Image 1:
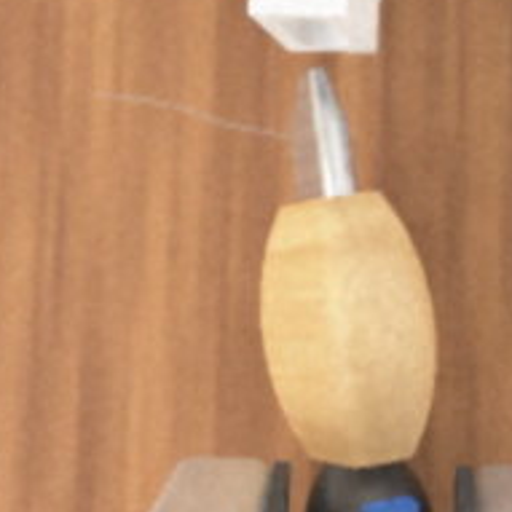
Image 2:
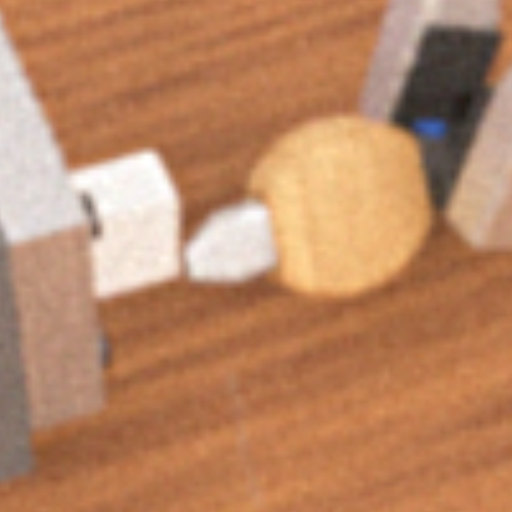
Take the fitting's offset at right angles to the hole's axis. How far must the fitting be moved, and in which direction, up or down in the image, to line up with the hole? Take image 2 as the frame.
6.9 mm up

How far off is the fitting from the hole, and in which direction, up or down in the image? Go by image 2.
6.9 mm down

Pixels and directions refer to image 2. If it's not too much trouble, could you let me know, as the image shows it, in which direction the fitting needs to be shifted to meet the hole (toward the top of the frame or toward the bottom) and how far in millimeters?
Toward the top of the frame, 6.9 mm

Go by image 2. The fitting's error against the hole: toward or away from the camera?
Away

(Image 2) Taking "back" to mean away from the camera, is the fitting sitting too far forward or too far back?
too far back

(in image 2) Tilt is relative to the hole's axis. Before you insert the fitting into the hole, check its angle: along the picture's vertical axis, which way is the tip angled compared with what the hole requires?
Down

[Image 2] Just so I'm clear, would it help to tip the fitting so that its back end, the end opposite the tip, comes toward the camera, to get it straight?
Yes

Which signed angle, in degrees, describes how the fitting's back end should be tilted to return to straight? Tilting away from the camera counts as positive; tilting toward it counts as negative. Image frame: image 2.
-10.4°

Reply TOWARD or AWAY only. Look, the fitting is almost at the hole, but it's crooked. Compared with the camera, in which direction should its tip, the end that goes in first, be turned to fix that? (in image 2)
AWAY
